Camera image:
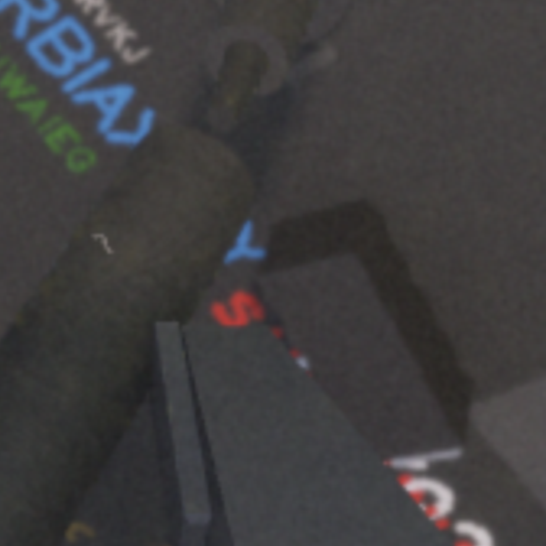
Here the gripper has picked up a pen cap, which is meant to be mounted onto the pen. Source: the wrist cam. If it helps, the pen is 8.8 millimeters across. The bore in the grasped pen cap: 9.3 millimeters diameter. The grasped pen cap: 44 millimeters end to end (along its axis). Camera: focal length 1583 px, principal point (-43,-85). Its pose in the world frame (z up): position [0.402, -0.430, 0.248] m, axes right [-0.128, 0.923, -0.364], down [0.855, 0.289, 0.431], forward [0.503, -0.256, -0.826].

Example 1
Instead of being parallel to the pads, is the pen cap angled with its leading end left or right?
right

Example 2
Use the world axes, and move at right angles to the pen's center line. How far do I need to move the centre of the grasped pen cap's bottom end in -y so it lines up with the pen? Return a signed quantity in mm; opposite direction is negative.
0

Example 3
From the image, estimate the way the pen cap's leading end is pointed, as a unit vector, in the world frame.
[-0.13, 0.14, -0.98]

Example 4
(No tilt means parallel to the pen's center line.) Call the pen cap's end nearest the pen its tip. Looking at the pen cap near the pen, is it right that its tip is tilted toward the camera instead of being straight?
Yes

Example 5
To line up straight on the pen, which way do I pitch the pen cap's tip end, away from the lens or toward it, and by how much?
Away from the lens, 9°

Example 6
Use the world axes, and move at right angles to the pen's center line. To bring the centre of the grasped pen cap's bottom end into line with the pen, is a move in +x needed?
no

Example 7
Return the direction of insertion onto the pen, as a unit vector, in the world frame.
[0.00, 0.00, -1.00]

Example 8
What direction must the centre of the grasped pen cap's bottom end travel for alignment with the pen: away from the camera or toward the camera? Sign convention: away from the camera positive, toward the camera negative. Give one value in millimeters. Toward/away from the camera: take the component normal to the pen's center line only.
-3

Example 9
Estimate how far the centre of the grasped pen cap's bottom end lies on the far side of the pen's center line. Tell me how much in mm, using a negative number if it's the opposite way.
3

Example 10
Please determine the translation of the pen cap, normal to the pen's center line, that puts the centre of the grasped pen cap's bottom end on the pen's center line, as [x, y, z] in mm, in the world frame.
[-2.7, 0.5, 0.0]

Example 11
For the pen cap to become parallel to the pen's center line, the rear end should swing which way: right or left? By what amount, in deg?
right, 7 deg

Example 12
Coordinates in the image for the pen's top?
(221,119)

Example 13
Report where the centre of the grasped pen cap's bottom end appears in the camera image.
(194,178)

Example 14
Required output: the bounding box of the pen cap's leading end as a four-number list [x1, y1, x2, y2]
[133, 124, 256, 230]

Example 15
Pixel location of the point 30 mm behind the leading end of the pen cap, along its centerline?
(33,429)

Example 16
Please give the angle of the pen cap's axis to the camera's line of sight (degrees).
47 deg

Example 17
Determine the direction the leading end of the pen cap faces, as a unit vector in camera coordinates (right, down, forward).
[0.50, -0.50, 0.71]

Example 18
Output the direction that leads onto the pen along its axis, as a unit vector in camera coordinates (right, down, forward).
[0.36, -0.43, 0.83]

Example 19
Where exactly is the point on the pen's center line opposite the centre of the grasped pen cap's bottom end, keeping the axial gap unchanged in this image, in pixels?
(205,155)

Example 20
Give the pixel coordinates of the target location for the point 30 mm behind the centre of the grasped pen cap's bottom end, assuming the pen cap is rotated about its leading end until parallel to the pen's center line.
(92,417)

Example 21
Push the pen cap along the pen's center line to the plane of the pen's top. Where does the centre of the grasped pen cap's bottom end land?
(209,141)

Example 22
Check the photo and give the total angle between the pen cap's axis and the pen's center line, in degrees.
11 deg
